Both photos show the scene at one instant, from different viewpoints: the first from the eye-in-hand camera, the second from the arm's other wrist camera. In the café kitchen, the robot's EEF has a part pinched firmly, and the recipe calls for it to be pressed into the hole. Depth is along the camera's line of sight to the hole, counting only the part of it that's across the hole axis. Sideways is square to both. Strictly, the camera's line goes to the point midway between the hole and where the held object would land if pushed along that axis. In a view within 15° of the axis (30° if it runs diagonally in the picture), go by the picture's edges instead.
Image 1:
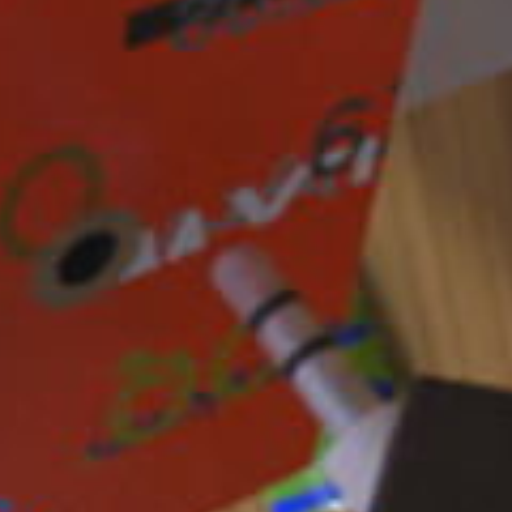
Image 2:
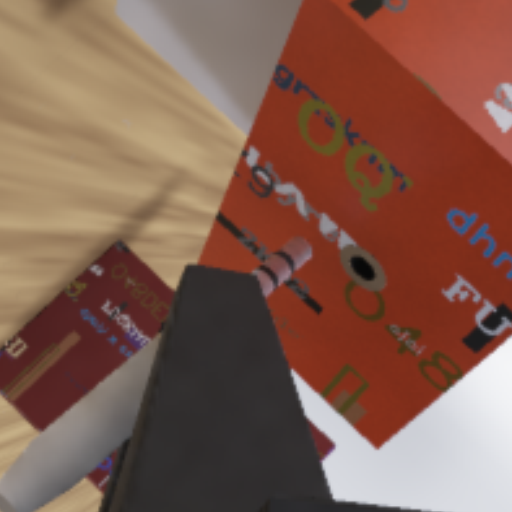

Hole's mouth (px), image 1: (87, 258)
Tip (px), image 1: (231, 256)
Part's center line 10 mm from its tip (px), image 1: (329, 383)
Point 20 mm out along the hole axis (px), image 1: (293, 498)
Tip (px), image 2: (304, 245)
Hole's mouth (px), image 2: (362, 268)
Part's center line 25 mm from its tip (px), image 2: (177, 355)
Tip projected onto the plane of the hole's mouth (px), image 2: (321, 229)
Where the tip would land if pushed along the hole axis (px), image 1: (195, 216)
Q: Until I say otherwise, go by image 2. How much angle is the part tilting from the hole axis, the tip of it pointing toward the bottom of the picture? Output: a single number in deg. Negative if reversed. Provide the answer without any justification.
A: +1
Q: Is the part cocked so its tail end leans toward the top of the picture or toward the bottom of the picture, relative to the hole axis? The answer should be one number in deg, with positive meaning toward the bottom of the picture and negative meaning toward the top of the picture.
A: -1
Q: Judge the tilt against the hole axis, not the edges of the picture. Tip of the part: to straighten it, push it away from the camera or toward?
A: Toward
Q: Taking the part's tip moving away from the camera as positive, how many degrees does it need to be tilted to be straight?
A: -7°
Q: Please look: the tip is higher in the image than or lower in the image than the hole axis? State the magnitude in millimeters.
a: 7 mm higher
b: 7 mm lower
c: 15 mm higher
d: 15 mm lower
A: a
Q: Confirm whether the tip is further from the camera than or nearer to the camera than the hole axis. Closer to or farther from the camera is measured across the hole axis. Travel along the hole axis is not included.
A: Further
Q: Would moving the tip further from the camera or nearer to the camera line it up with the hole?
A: Nearer
